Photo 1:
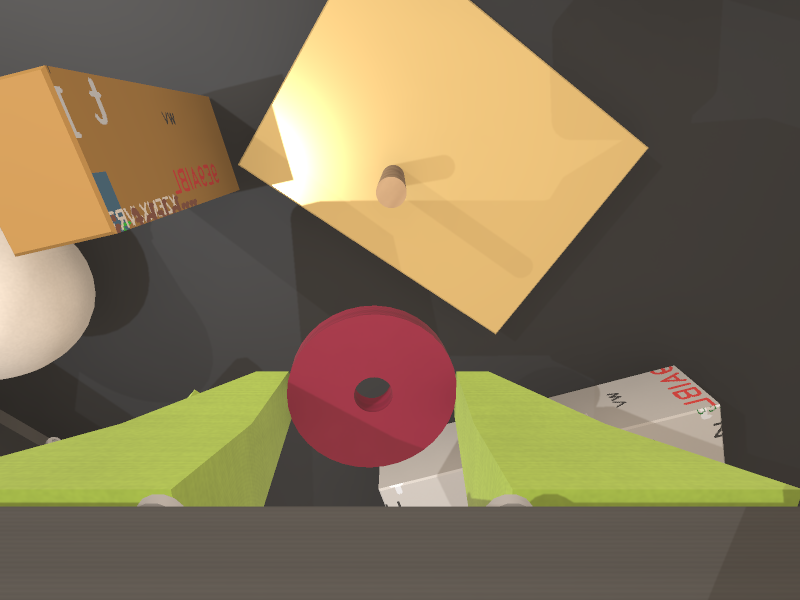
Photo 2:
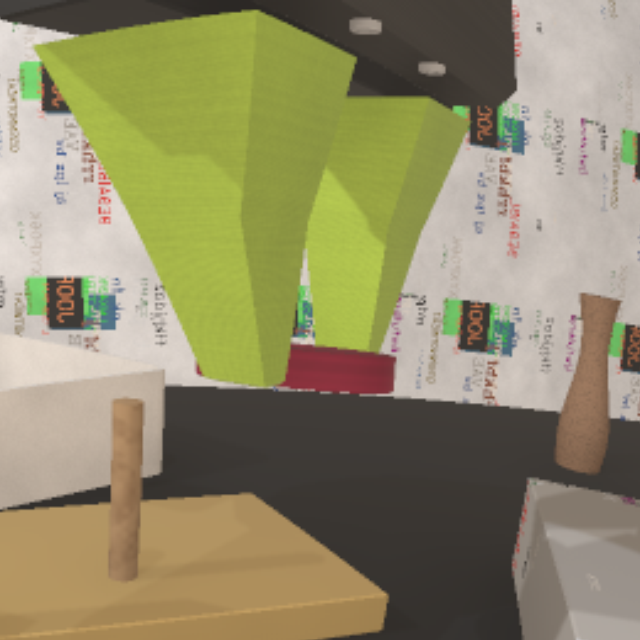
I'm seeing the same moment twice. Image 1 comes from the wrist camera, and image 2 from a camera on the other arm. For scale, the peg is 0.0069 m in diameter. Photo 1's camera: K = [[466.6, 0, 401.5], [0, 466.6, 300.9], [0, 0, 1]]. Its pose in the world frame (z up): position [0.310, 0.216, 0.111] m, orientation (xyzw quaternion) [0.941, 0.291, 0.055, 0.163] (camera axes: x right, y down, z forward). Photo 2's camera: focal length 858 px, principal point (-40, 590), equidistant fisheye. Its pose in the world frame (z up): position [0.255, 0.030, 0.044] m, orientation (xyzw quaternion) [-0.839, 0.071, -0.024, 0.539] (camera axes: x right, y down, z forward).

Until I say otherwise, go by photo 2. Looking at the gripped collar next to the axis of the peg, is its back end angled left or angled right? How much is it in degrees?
0 degrees

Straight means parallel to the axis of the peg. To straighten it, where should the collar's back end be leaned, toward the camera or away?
It should be leaned toward the camera.

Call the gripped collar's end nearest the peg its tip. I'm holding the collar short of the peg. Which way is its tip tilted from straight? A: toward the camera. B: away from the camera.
A
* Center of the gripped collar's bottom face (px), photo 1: (372, 381)
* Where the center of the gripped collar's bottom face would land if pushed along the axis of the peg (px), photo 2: (290, 440)
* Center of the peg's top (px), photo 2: (128, 401)
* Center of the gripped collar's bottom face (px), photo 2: (294, 381)
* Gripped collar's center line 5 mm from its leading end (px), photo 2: (296, 354)
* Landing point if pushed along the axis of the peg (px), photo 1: (374, 359)
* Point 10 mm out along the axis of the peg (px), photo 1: (390, 198)
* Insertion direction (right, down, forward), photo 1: [-0.01, -0.34, 0.94]

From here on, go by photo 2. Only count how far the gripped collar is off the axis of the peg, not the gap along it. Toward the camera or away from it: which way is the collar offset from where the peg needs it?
Toward
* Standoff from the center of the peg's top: 11.4 mm
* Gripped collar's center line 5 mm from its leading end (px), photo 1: (373, 391)
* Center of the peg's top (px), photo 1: (391, 192)
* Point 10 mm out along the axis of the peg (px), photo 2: (128, 356)

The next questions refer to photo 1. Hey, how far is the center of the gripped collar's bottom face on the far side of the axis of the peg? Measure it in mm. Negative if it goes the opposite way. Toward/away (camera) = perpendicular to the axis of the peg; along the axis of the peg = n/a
41.8

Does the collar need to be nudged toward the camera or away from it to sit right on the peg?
Toward it
